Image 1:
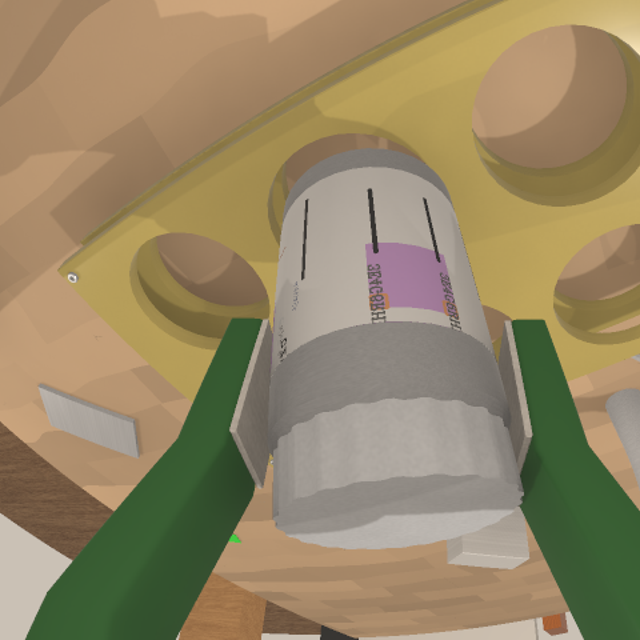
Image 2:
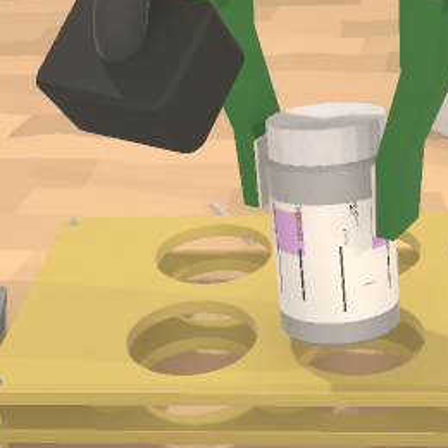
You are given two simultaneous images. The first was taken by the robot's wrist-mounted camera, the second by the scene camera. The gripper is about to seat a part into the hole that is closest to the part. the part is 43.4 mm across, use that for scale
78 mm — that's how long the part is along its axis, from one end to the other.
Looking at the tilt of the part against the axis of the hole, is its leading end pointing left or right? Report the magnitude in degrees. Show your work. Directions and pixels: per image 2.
Leading end at x=340, y=324
50 mm back along its center line: x=331, y=193
If it were straight, that would be at x=336, y=203
The difference has a component of 4.9 px left
At about 2.89 px/mm, that's 4.9 / 2.89 = 1.7 mm
Its tail end leans asin(1.7 / 50) = 2° that way, so its leading end points right
Answer: right, 2°

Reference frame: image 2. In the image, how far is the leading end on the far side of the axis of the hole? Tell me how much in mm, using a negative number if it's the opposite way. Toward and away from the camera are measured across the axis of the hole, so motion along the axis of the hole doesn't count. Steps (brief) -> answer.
Image 2: leading end at x=340, y=324, hole at x=356, y=335
Image 1: leading end at x=368, y=215, hole at x=356, y=218
Let g be the gap along the axis, d the offset away from image 2's camera, and s the offset to the right in image 2
s ≈ -5.8 mm
In image 2 it looks 4.2 mm out along the axis: 0.82 g + 0.57 d = 4.2
In image 1 it looks 2.8 mm across the axis (right is positive): 0.69 d - 0.73 s = 2.8
Solving: g = 6.6 mm, d = -2.1 mm
Answer: -2.1

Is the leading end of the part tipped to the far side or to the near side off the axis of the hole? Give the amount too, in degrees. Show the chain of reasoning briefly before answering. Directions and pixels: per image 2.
If it were straight, the part would be seen about 56° from end-on
It's seen about 67° from end-on
Its tail end leans 67 - 56 = 11° to the far side, so its leading end points to the near side
Answer: near side, 11°

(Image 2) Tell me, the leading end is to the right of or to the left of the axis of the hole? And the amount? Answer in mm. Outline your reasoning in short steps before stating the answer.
Leading end at x=340, y=324, hole at x=356, y=335
Gap along the axis ≈ 6.5 mm
Pushed straight in, it lands at x=341, y=339
Its miss has a component of 15.7 px left
Scale that way ≈ 2.7 px/mm
Offset = 15.7 / 2.7 = 5.8 mm
Answer: left, 5.8 mm

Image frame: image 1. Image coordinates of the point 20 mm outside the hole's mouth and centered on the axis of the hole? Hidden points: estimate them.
x=348, y=261

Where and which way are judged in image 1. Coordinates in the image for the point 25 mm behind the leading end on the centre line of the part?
x=374, y=286

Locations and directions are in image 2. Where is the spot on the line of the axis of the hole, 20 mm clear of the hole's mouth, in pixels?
x=355, y=290

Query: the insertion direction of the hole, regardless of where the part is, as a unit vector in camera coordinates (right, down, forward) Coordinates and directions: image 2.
[0.08, 0.83, 0.56]

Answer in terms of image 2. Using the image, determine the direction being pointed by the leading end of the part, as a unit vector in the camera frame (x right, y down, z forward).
[0.10, 0.92, 0.39]

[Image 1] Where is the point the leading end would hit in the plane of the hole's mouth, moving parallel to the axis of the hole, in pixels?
x=369, y=203

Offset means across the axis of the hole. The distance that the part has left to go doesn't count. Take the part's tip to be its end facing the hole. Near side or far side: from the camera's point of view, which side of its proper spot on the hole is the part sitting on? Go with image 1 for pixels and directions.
Near side
